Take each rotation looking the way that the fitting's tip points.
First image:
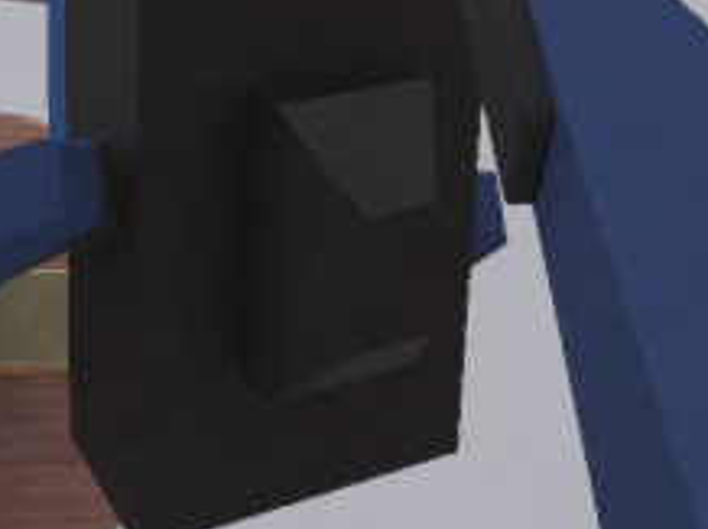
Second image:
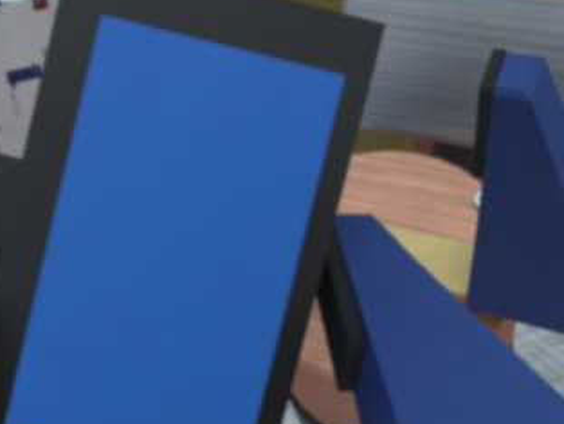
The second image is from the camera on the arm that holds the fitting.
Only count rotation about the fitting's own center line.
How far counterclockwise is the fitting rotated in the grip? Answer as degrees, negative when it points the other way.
-14
